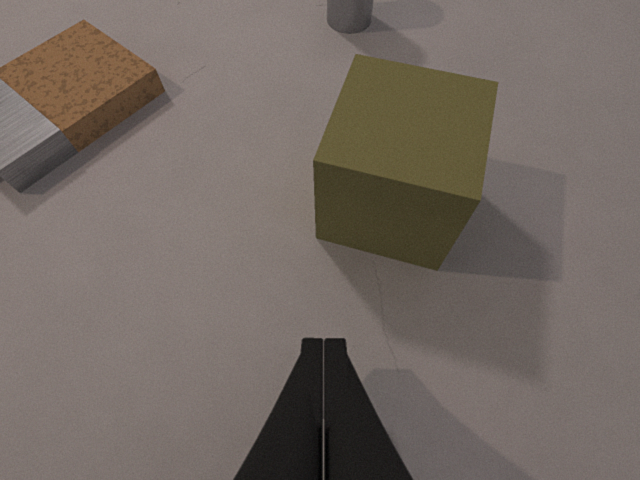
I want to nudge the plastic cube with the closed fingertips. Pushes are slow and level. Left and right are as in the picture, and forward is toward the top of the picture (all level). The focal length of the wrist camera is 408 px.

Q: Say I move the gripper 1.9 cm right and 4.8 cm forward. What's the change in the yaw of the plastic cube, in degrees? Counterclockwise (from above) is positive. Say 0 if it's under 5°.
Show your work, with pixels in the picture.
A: The push goes from (323, 367) to (382, 210).
In the picture, it goes mostly up.
The center of mass is at (398, 167). Projected to the push's height, it's at (396, 175).
The push's line passes through the center of mass.
Pushing up, through the center of mass, slides it with almost no turn.
Answer: 0

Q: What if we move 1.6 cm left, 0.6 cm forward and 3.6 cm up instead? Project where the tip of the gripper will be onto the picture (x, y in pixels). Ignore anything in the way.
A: (238, 301)

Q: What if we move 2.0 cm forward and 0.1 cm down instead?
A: (323, 298)

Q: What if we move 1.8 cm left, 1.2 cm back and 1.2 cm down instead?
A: (258, 419)

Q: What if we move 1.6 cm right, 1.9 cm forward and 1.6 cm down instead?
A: (372, 315)
